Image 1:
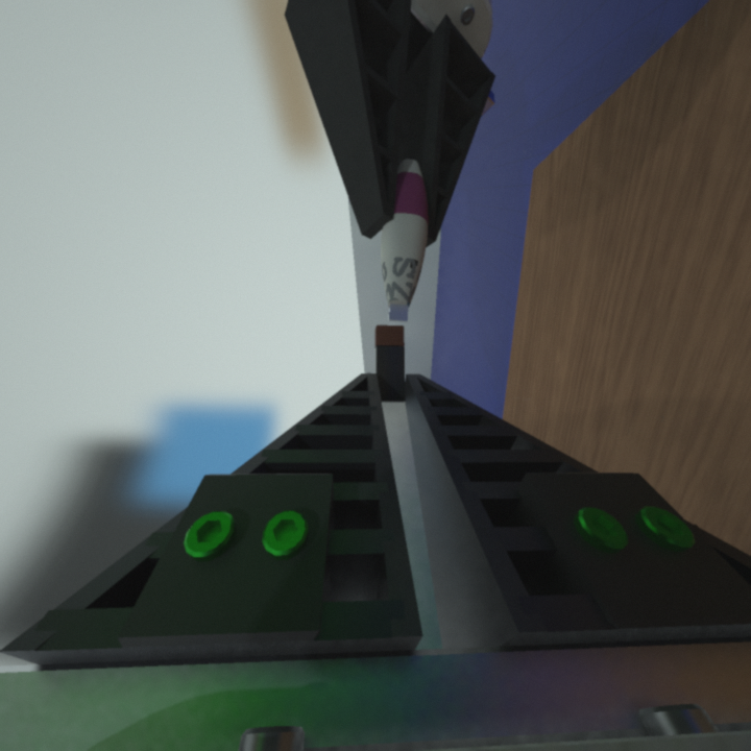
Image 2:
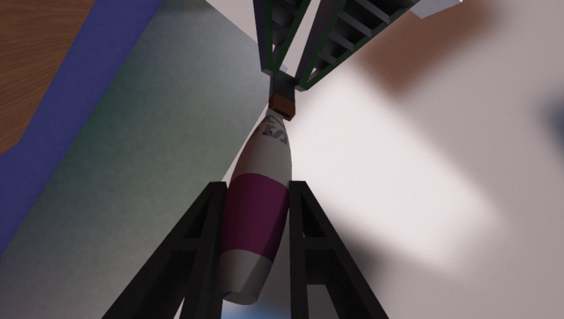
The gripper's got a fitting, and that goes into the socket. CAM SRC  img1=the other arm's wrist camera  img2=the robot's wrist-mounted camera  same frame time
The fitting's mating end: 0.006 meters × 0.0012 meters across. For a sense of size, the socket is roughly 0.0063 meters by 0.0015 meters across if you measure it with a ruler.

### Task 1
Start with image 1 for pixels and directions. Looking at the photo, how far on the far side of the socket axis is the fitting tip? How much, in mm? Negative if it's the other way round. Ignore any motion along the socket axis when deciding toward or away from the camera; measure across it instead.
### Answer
0

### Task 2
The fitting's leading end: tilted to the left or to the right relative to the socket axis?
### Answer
left

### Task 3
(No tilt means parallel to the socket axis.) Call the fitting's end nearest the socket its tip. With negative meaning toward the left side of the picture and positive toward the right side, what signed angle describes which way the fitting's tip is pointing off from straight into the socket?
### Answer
-4°

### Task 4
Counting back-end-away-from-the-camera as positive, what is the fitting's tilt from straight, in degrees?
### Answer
3 degrees

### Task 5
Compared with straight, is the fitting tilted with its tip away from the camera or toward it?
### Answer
It's tilted with its tip toward the camera.

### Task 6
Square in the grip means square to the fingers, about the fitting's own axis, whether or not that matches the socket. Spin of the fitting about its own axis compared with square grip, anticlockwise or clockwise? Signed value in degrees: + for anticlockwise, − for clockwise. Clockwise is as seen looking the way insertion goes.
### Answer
-32

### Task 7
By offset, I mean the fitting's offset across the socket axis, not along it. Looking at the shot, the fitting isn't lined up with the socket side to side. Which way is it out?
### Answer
Right

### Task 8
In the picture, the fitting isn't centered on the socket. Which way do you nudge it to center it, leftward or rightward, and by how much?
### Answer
Leftward, 3 mm
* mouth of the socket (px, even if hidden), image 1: [389, 326]
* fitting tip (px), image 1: [397, 321]
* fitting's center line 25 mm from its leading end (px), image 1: [402, 251]
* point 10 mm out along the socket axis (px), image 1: [389, 297]
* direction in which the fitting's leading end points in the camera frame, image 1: [-0.09, 0.98, -0.18]
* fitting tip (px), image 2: [274, 113]
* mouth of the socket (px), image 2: [281, 113]
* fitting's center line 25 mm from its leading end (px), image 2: [263, 169]
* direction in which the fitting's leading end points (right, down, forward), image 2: [0.10, -0.72, 0.69]
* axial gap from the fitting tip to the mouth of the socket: 2 mm
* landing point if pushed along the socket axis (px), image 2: [275, 109]
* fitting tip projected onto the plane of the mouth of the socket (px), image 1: [397, 327]

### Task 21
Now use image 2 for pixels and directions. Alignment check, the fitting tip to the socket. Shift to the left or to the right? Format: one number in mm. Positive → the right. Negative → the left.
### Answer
2

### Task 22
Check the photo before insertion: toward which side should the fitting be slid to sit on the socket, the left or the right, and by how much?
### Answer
The right, 2 mm
